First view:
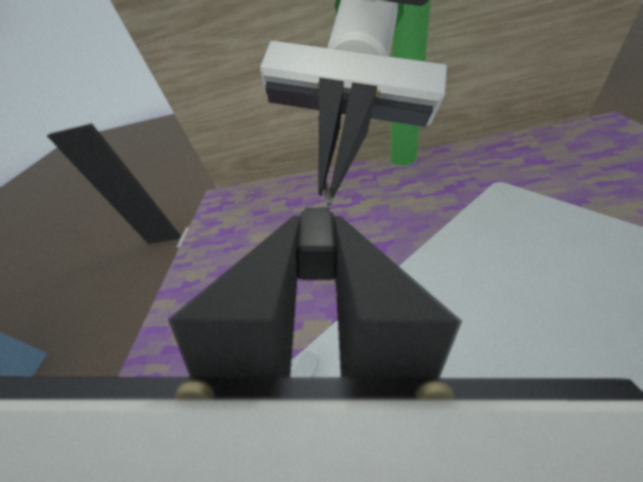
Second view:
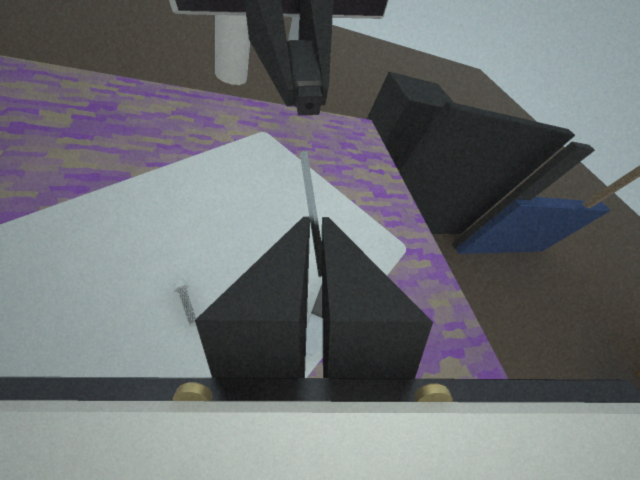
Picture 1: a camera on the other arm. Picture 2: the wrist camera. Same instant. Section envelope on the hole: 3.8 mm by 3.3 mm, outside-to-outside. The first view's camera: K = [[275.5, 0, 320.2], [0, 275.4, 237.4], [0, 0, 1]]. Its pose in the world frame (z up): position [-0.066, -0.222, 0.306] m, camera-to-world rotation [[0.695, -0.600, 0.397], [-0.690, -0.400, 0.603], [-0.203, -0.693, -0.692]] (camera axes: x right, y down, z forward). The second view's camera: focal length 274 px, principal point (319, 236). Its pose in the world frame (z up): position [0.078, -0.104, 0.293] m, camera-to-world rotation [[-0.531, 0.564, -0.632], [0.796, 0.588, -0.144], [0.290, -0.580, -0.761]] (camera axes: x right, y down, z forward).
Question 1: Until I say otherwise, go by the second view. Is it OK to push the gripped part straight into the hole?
Not yet. Swing the gripped part's rear end 8 deg towards the camera, pivoting on its tip. Roll it 7 deg clockwise, as seen from its rear end. Shift the gripped part 5.9 mm right and 1.4 mm towards the camera. Then guide it straight in.
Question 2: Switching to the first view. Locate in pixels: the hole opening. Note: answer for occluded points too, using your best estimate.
(317, 218)
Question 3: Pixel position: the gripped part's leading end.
(329, 203)
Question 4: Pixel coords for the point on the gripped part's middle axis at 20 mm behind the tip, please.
(327, 193)
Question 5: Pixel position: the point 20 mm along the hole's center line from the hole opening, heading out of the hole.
(317, 198)
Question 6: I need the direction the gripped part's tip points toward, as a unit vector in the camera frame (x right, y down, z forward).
[0.01, 0.39, -0.92]
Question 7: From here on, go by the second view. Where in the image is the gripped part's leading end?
(303, 152)
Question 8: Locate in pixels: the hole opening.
(309, 106)
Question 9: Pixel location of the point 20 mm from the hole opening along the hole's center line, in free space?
(317, 146)
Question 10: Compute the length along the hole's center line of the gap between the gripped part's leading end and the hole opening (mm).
20.4
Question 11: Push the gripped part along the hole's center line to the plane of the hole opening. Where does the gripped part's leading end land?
(296, 111)
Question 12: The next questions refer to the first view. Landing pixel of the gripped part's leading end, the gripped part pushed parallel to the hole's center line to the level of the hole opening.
(330, 225)
